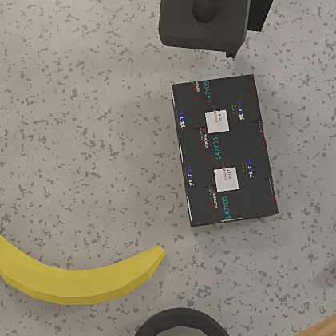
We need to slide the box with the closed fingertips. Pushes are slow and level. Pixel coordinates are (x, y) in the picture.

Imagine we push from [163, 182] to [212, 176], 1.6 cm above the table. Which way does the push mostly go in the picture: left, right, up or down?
right

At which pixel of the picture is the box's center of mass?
[222, 150]

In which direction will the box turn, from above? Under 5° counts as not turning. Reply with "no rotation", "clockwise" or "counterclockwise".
counterclockwise
